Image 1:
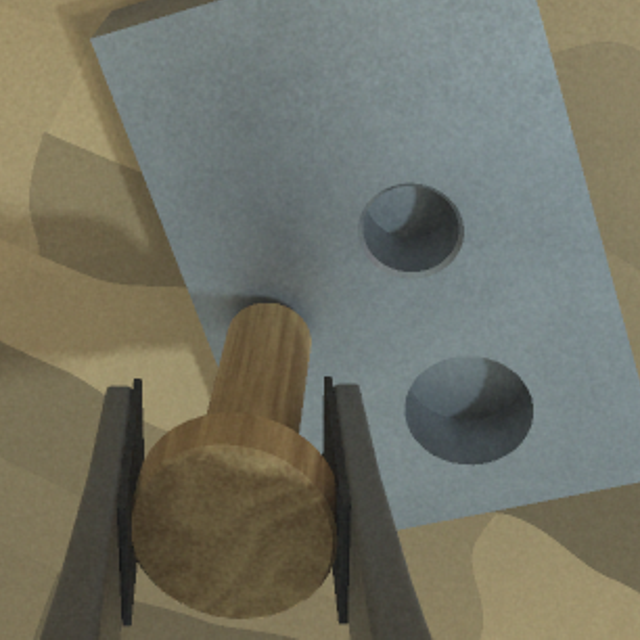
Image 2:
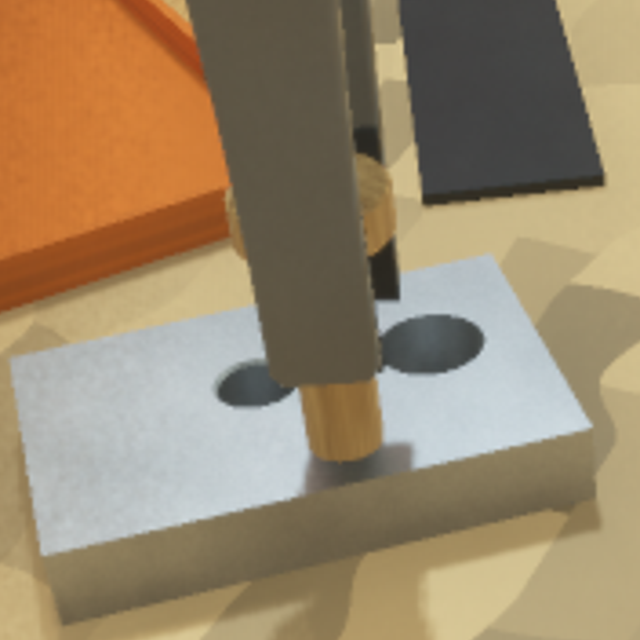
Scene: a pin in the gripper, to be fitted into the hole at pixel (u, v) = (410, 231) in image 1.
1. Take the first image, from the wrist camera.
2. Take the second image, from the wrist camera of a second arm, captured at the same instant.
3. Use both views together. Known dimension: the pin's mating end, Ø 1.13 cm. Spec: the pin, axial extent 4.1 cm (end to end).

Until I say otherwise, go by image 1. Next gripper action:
Move the pin 16.8 mm to the right and 17.3 mm toward the viewer. Then slide it straight in.

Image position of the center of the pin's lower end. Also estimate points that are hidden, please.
[269, 340]

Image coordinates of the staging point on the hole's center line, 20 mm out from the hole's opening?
[410, 307]

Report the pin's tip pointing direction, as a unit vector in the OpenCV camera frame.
[0.12, -0.36, 0.92]

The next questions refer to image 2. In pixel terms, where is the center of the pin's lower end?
[345, 438]

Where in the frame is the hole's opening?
[256, 382]

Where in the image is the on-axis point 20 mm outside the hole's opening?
[235, 269]

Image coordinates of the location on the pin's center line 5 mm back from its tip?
[341, 410]

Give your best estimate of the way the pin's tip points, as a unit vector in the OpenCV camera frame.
[0.08, 0.77, 0.64]

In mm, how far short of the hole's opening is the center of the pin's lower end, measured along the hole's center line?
1.8 mm

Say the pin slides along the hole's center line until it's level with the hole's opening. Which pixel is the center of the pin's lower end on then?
[347, 448]

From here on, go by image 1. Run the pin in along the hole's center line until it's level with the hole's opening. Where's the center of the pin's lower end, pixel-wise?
[270, 333]
